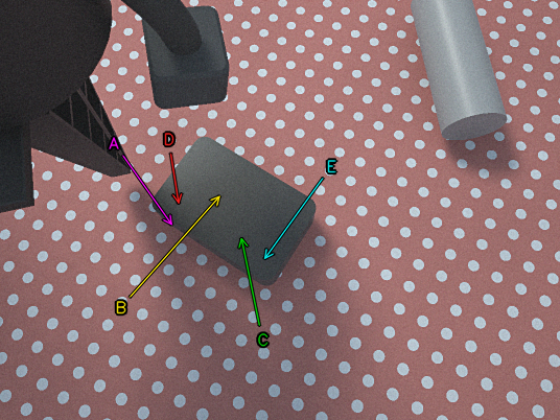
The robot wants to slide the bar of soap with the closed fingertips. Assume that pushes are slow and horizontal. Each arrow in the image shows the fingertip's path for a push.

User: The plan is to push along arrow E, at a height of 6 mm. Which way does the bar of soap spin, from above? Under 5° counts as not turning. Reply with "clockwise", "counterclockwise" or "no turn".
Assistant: clockwise
